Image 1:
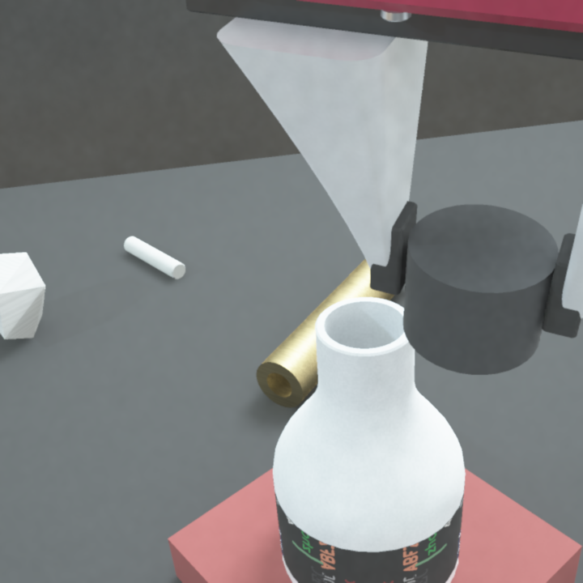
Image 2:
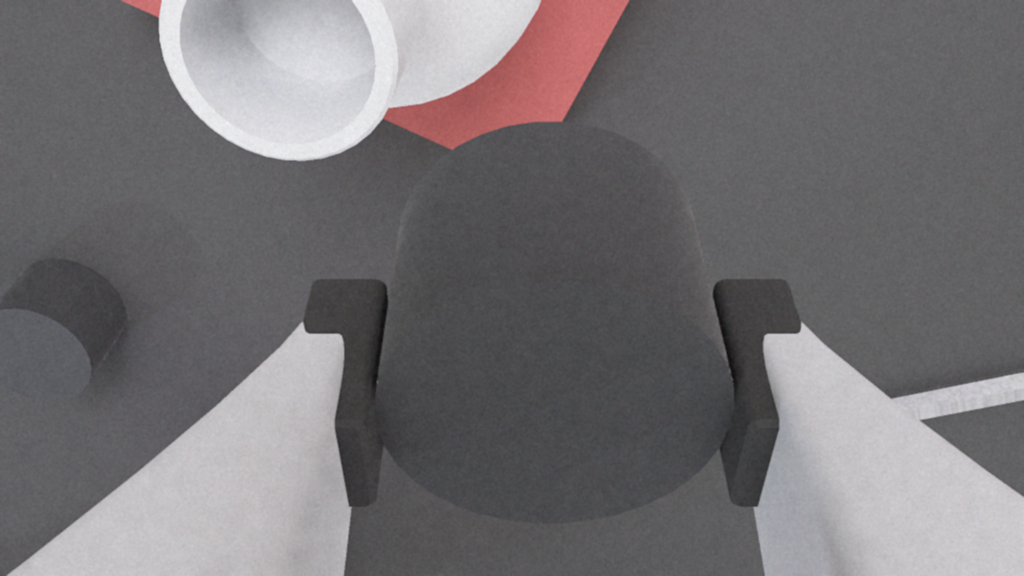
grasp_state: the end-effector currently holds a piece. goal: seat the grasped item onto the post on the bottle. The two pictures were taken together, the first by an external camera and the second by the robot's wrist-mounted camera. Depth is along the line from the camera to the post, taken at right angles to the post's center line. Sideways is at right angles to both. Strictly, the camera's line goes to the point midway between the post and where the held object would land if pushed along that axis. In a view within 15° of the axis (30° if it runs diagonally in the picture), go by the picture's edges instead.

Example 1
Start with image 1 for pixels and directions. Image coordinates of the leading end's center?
(470, 327)
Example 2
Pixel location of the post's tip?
(364, 323)
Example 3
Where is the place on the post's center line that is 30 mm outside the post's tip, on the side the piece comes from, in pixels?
(362, 225)
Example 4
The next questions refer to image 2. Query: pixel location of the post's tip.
(277, 54)
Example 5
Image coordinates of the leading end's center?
(546, 247)
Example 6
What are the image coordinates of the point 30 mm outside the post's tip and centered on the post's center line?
(182, 186)
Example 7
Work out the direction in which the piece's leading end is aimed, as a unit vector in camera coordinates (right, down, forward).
[0.00, -0.66, 0.76]
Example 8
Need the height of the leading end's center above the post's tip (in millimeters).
16 mm
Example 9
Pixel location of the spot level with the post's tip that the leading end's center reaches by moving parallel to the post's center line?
(552, 175)
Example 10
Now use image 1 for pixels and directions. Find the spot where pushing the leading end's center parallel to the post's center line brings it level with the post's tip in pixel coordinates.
(466, 380)
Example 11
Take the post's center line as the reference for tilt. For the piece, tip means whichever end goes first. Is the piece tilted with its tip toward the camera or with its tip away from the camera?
It's tilted 7° with its tip away from the camera.
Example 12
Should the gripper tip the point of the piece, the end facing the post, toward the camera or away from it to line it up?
Toward the camera
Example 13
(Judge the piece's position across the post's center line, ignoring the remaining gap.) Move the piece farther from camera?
Yes
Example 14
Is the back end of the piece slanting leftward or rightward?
It slants rightward.
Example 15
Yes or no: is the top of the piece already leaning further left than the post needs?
no
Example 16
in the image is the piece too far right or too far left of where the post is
too far right
